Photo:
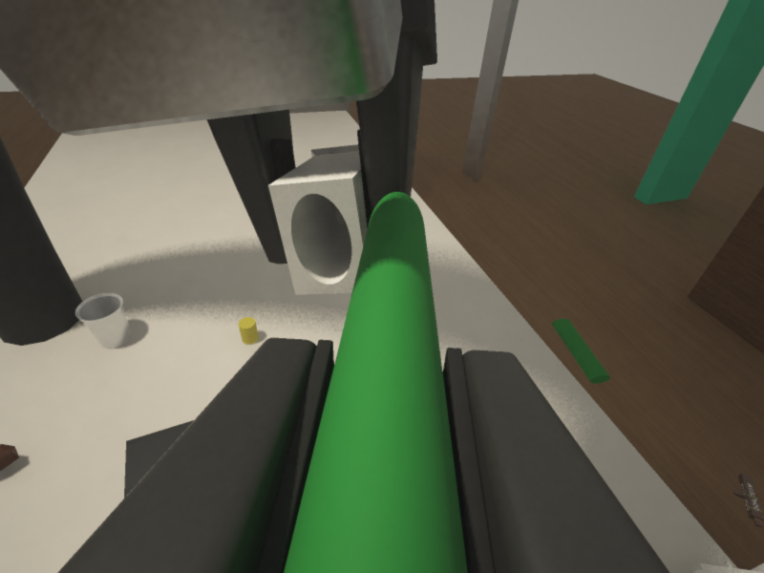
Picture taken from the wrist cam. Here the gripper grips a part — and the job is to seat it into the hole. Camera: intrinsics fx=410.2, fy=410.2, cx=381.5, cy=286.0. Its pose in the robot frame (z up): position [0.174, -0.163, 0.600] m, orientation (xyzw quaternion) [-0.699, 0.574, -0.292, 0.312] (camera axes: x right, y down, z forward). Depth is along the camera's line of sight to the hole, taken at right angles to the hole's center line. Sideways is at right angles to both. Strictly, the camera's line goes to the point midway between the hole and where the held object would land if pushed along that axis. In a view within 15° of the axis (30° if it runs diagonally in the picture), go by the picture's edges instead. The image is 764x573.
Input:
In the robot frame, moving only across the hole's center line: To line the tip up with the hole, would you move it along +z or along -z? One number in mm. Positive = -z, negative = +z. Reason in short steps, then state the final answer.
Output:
Move right ≈ -14.7 mm, along [-0.07, -0.91, -0.40]
Move farther from the camera ≈ 10.3 mm, along [-0.17, 0.40, -0.90]
z: -14.7 × -0.4 + 10.3 × -0.9 = -3.4 mm
Final answer: 3.4

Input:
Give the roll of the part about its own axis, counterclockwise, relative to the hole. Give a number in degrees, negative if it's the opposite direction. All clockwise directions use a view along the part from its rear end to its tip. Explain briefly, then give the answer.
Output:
Across its tip, its midline runs from (367, 237) to (424, 240)
Matched to the hole, that would run from (367, 242) to (424, 236)
So it's rolled about 9° clockwise
Final answer: -9

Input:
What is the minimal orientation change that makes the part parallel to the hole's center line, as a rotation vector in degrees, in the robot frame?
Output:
[-1, -1, -6]

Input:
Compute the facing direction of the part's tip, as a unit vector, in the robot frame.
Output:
[0.97, 0.11, -0.20]

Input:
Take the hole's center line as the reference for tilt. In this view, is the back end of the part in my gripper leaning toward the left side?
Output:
No

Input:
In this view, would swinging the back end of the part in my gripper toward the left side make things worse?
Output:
No

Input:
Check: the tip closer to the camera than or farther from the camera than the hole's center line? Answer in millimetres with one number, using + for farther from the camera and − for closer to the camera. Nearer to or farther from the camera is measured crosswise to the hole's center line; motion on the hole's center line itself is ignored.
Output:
-10.3

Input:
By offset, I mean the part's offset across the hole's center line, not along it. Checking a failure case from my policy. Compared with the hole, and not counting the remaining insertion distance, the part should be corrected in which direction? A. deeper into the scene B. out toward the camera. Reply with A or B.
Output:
A

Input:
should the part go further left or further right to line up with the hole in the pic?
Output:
further left

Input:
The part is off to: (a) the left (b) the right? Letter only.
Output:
b
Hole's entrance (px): (321, 241)
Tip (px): (395, 239)
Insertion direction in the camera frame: [0.16, -0.47, 0.87]
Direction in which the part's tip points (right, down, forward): [0.05, -0.46, 0.89]
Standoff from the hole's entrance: 0.9 mm
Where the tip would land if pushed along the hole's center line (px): (396, 237)
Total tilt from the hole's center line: 6 deg
